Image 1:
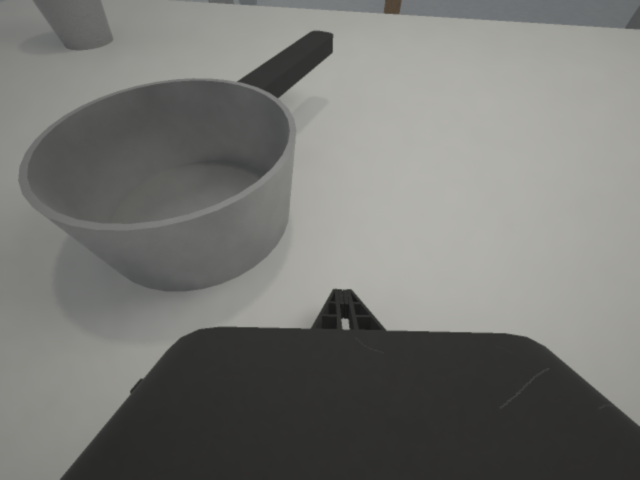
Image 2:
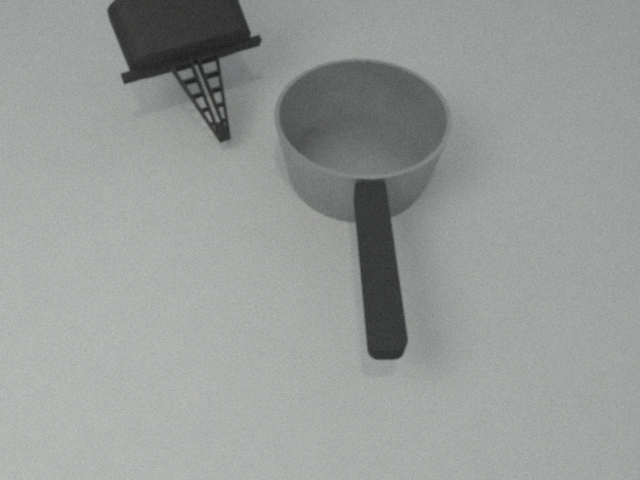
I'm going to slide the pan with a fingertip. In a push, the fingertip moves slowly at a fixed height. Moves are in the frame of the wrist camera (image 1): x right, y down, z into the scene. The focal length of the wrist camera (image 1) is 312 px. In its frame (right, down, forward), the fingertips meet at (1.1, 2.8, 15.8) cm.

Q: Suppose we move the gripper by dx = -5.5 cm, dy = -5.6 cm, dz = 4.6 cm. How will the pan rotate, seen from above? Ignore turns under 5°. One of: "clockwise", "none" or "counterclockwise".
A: counterclockwise
